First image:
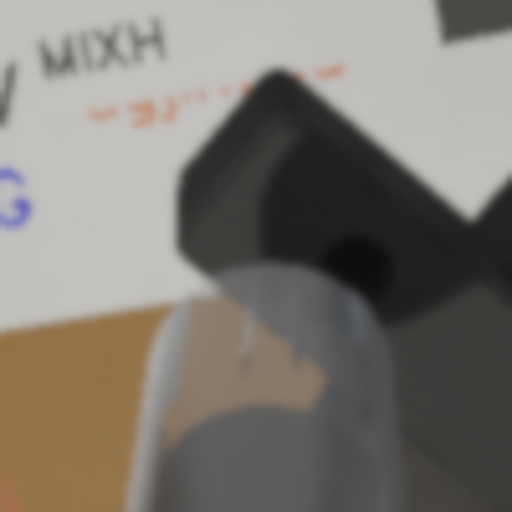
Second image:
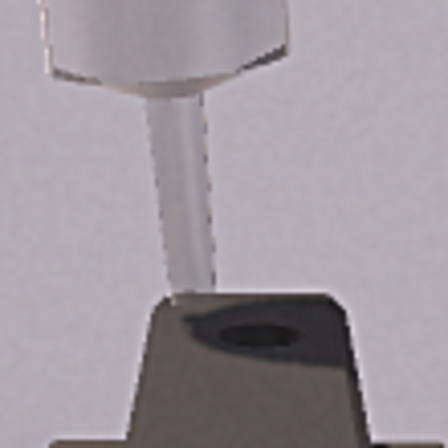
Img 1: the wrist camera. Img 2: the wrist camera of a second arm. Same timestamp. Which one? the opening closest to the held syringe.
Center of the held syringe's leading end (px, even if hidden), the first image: (273, 288)
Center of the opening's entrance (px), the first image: (356, 272)
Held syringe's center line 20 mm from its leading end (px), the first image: (271, 367)
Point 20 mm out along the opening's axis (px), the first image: (370, 331)
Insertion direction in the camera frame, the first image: [-0.02, -0.30, 0.95]
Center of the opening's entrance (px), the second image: (260, 335)
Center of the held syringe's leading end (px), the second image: (193, 299)
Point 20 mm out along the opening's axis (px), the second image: (262, 115)
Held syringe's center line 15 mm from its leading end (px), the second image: (178, 141)
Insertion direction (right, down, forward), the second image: [-0.01, 0.97, 0.23]
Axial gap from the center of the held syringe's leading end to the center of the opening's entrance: 2 mm
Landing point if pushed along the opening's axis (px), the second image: (193, 318)
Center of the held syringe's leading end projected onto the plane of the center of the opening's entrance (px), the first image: (273, 283)
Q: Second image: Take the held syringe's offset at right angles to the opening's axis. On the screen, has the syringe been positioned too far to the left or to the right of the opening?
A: It has been positioned too far to the left.
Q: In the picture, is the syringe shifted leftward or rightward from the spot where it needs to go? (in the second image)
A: It's shifted leftward.
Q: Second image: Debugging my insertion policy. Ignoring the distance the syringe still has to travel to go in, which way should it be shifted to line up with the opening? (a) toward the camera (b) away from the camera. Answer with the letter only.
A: a
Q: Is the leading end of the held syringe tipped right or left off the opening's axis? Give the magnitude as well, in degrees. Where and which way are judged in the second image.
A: 5° right
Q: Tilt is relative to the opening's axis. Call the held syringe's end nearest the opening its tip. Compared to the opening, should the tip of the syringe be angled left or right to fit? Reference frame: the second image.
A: Left.
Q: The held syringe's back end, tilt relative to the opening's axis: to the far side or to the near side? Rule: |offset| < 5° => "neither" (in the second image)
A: neither
